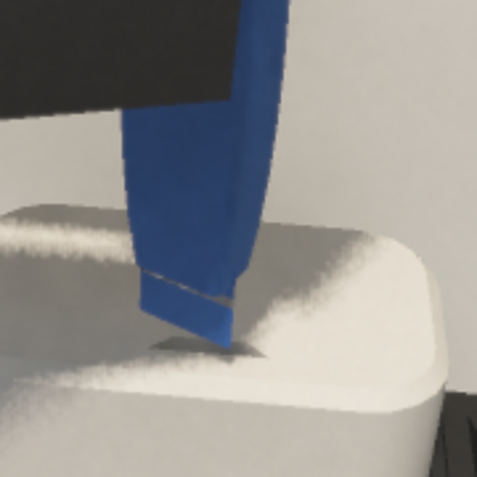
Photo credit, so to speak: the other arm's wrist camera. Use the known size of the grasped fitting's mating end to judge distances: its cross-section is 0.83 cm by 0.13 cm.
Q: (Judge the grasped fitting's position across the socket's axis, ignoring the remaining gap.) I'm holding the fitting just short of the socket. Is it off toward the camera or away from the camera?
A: It's off toward the camera.
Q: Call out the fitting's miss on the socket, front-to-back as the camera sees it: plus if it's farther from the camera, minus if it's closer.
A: -0.9 mm
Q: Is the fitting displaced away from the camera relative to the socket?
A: No
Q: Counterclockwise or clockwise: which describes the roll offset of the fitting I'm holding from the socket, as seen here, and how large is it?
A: Clockwise, 28°.
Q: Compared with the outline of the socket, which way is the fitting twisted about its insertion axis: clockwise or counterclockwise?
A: It's twisted clockwise.
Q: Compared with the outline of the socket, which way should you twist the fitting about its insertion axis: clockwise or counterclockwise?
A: Twist it counterclockwise.
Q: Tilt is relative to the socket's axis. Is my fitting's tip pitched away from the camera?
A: Yes.
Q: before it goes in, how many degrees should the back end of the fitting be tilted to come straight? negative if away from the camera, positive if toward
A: -5°
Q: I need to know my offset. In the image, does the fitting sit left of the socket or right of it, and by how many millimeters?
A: Left of it, 1.8 mm
